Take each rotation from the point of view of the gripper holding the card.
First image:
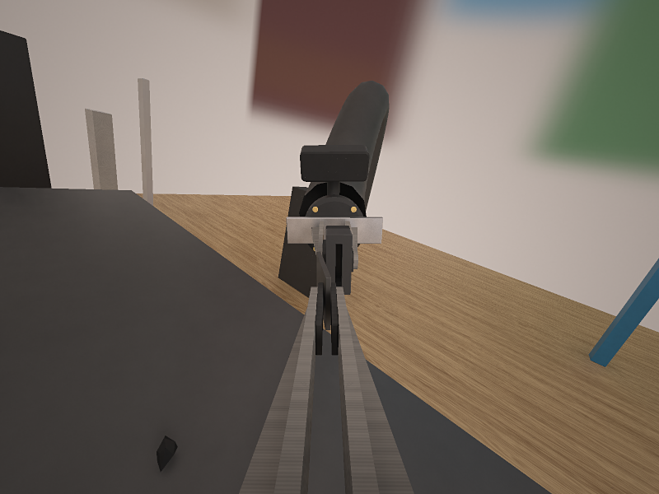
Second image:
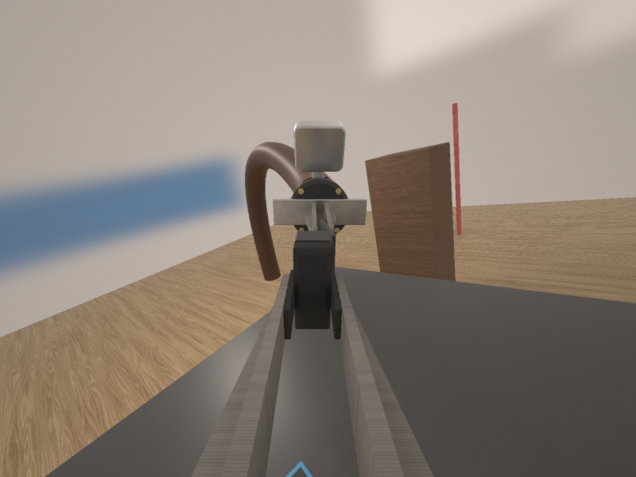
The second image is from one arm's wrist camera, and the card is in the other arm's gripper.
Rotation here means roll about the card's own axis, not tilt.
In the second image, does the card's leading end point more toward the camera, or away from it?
toward

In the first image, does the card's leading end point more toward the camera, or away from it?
away
